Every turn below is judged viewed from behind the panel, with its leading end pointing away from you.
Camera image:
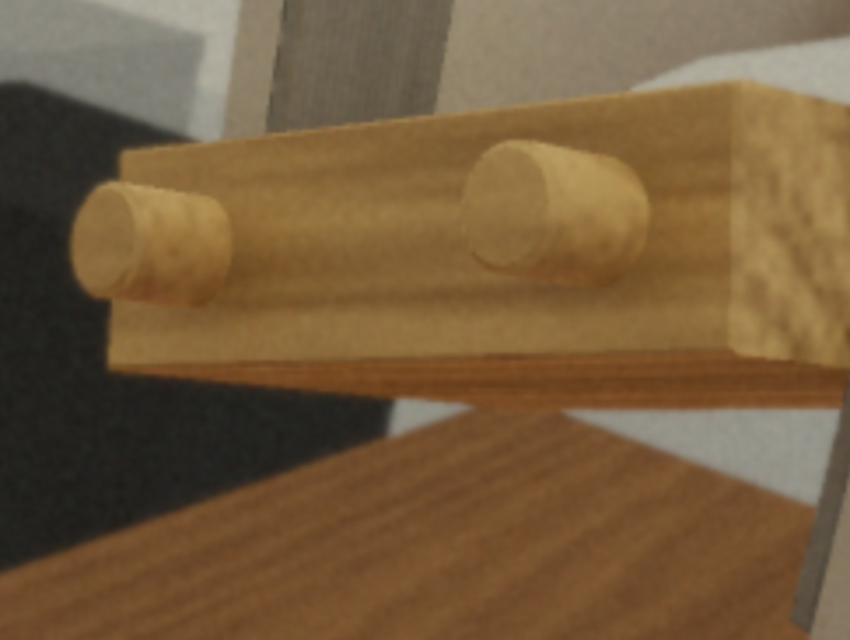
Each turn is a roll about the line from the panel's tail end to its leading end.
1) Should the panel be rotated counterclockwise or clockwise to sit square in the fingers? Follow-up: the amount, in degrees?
29 degrees counterclockwise

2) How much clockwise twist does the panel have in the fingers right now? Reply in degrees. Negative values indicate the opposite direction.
29
